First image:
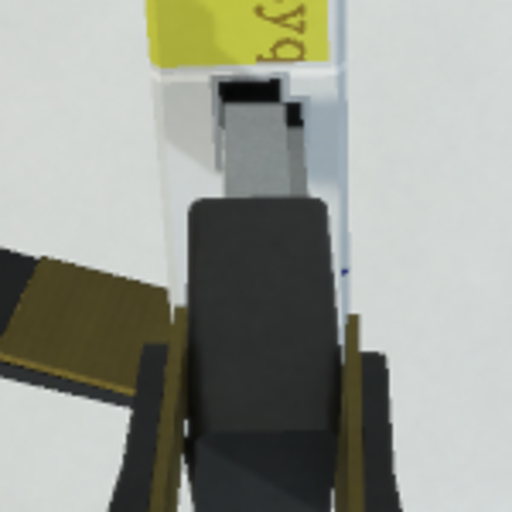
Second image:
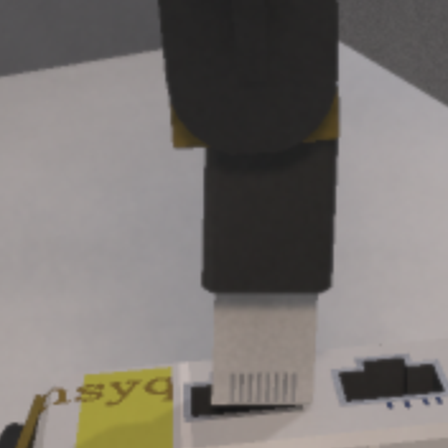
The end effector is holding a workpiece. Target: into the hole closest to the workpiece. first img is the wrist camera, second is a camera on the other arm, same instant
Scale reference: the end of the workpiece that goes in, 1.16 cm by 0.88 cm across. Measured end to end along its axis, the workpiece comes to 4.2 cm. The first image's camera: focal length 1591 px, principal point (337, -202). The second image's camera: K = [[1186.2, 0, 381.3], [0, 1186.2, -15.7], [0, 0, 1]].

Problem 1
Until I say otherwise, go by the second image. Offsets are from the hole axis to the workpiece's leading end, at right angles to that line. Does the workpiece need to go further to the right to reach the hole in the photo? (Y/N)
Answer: N

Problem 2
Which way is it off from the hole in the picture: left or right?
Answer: Right

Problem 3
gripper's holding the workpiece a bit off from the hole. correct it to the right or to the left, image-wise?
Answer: to the left

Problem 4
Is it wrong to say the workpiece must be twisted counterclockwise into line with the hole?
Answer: No

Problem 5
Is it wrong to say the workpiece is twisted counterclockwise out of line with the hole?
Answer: Yes

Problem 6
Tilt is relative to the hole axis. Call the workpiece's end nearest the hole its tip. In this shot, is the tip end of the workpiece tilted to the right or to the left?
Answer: It's tilted to the left.

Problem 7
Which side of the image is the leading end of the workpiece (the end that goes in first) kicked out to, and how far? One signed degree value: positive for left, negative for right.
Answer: 3°
